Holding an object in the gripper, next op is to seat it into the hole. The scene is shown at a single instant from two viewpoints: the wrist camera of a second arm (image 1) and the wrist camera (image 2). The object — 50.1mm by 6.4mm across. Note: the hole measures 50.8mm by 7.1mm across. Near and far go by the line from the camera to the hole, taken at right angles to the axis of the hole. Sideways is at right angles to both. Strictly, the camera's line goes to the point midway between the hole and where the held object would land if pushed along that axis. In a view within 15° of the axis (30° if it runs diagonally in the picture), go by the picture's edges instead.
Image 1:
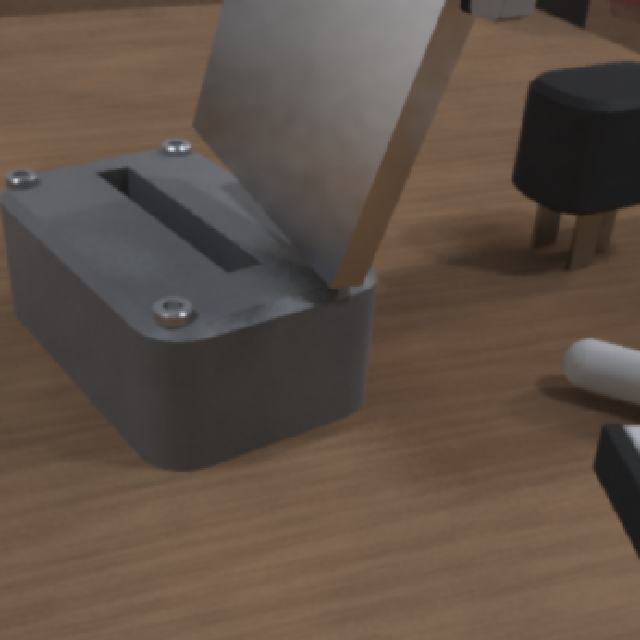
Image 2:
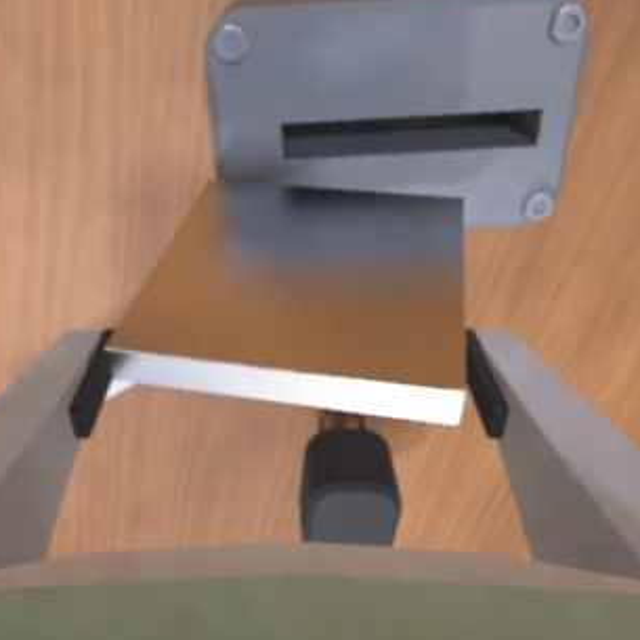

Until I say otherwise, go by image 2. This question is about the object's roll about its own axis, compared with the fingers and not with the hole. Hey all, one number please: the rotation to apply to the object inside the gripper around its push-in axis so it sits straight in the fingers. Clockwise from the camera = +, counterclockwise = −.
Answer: 2°

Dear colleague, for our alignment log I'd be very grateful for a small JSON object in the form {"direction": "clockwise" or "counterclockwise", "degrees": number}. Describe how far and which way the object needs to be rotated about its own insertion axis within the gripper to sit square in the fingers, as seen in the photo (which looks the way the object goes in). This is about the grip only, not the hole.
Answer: {"direction": "clockwise", "degrees": 2}

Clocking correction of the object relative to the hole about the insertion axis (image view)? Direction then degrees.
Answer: CCW 2 deg

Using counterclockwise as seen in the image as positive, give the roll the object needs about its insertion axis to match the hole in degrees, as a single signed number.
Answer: 2

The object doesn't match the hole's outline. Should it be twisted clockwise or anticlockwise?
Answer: anticlockwise

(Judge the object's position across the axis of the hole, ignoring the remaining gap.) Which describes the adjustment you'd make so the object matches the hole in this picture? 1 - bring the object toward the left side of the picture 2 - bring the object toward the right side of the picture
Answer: 2

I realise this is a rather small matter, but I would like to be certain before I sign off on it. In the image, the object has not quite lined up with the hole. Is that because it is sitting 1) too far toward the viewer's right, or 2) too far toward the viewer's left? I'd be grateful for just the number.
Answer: 2

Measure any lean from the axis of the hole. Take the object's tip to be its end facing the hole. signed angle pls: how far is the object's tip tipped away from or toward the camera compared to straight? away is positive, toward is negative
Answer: -3°

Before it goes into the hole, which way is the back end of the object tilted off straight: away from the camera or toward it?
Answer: The back end is tilted 3° away from the camera.

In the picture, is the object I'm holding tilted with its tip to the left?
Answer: No

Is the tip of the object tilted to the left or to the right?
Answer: The tip is tilted to the right.

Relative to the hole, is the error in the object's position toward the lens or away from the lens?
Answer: Away from the lens
